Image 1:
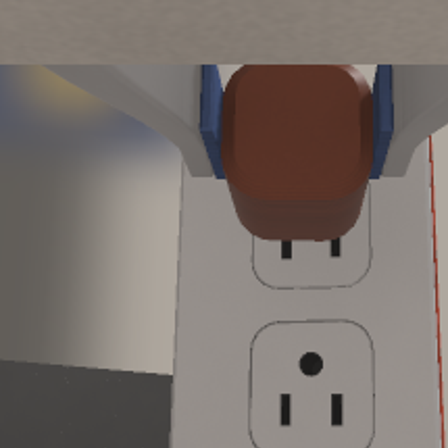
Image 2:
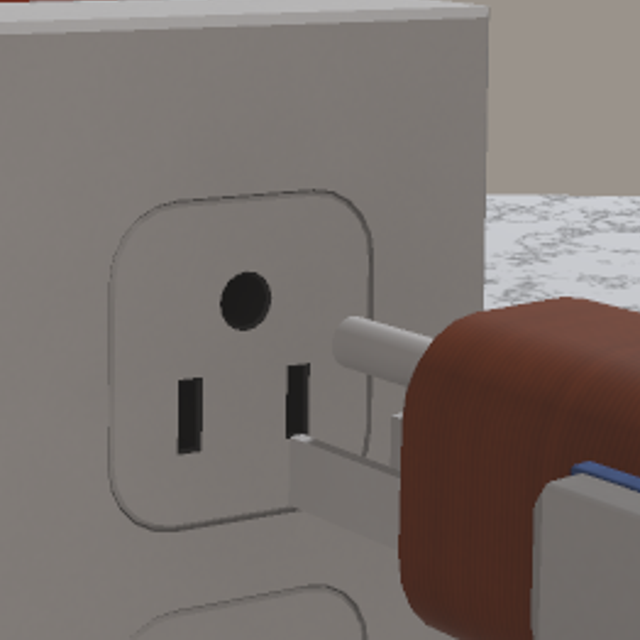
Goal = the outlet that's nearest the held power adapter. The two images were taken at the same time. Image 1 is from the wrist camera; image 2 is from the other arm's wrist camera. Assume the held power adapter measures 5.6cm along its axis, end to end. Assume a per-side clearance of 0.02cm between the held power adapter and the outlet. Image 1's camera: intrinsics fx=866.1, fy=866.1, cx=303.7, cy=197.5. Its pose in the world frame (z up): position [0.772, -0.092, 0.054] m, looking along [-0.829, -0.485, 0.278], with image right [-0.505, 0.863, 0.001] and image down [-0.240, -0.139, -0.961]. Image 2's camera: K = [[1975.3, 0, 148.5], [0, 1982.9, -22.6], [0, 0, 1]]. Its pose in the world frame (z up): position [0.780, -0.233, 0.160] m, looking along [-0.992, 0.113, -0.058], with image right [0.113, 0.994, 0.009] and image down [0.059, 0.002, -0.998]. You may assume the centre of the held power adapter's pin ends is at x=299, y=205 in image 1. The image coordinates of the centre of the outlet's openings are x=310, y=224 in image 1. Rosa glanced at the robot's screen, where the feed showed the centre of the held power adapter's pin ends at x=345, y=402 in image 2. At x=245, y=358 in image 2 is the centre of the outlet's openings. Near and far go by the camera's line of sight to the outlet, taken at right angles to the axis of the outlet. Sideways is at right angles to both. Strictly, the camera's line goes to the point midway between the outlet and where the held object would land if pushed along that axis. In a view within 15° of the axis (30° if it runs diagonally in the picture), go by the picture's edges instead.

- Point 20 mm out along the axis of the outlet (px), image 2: x=354, y=407
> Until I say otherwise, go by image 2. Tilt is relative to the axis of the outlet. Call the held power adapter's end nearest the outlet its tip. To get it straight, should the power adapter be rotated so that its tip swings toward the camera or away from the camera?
Away from the camera
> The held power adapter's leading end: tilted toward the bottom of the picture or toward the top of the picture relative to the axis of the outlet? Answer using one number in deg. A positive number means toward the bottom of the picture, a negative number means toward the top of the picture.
+3.5
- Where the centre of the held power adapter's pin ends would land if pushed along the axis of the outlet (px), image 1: x=310, y=224
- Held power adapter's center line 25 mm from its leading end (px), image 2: x=549, y=473
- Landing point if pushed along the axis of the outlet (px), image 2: x=245, y=357
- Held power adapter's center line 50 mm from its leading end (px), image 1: x=297, y=134
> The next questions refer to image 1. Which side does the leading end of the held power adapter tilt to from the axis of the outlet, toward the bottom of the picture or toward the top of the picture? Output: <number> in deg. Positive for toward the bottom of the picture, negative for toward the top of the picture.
-0.6
